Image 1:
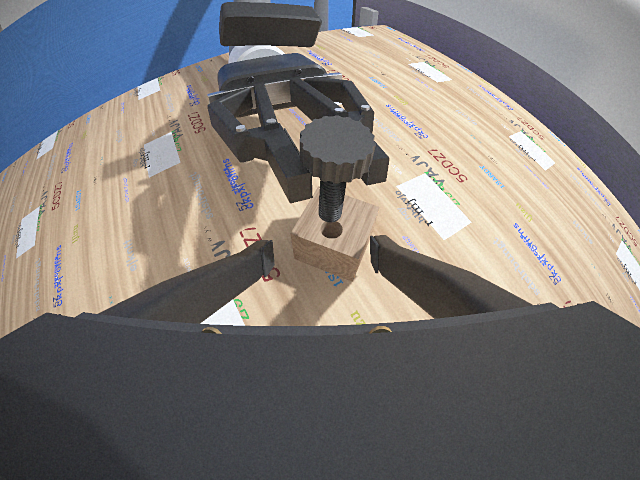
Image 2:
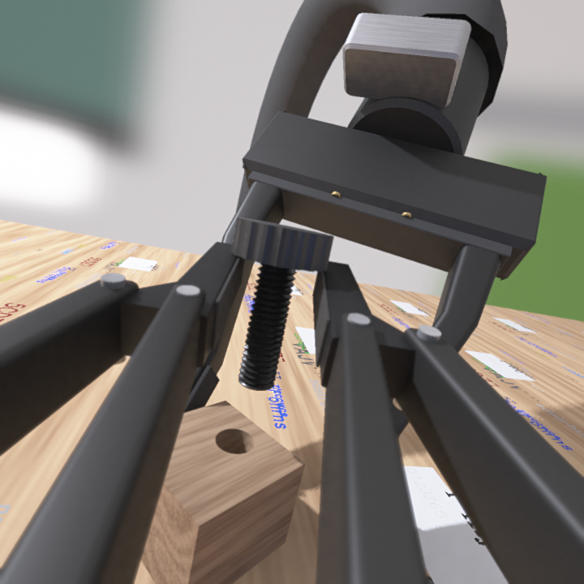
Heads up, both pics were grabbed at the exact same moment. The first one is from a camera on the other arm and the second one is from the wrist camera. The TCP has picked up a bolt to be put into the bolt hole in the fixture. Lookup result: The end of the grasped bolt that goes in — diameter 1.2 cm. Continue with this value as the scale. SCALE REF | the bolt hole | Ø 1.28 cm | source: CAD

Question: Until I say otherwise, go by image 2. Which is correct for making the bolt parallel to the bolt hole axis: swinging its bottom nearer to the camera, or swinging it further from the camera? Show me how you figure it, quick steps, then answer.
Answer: Bottom at (256, 382)
30 mm back along its center line: (273, 292)
If it were straight, that would be at (274, 293)
The difference has a component of 0.8 px further from the camera
At about 0.79 px/mm, that's 0.8 / 0.79 = 1.0 mm
Its back end leans asin(1.0 / 30) = 2° that way, so its bottom points nearer to the camera
Final answer: further

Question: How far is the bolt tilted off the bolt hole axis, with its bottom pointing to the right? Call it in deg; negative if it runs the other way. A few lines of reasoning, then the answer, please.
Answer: Bottom at (256, 382)
30 mm back along its center line: (273, 292)
If it were straight, that would be at (274, 293)
The difference has a component of 1.4 px to the left
At about 3.32 px/mm, that's 1.4 / 3.32 = 0.4 mm
Its back end leans asin(0.4 / 30) = 1° that way, so its bottom points to the right
Final answer: 1

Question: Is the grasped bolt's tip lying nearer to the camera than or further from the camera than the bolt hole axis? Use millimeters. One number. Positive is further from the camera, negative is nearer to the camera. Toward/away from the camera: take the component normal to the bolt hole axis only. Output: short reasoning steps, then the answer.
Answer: Image 2: bottom at (256, 382), bolt hole at (235, 440)
Image 1: bottom at (329, 213), bolt hole at (331, 229)
Let g be the gap along the axis, d the offset away from image 2's camera, and s the offset to the right in image 2
s ≈ 2.9 mm
In image 2 it looks 17.8 mm out along the axis: 0.81 g + 0.58 d - 0.01 s = 17.8
In image 1 it looks 7.8 mm out along the axis: 0.56 g - 0.76 d - 0.34 s = 7.8
Solving: g = 19.8 mm, d = 3.0 mm
Final answer: 3.0

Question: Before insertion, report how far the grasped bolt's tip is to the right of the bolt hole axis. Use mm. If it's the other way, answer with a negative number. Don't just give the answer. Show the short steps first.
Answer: Bottom at (256, 382), bolt hole at (235, 440)
Gap along the axis ≈ 19.9 mm
Pushed straight in, it lands at (244, 436)
Its miss has a component of 8.8 px to the right
Scale that way ≈ 3.07 px/mm
Offset = 8.8 / 3.07 = 2.9 mm
Final answer: 2.9

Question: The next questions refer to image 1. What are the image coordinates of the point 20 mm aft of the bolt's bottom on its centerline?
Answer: (332, 188)

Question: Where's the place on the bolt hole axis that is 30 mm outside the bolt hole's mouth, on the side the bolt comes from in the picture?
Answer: (334, 195)

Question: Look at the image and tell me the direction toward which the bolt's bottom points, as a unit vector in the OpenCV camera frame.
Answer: [-0.03, 0.50, 0.87]

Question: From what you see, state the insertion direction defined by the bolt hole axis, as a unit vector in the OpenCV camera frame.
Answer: [-0.01, 0.52, 0.85]

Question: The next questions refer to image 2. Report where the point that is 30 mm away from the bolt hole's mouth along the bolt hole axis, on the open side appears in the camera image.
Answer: (252, 355)

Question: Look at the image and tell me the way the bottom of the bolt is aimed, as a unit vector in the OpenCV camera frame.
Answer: [-0.19, 0.96, 0.19]

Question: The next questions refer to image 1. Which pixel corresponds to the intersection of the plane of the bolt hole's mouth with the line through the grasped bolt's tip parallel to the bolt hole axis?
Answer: (328, 234)

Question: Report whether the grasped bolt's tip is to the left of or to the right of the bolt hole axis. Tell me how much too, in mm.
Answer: 1.4 mm left
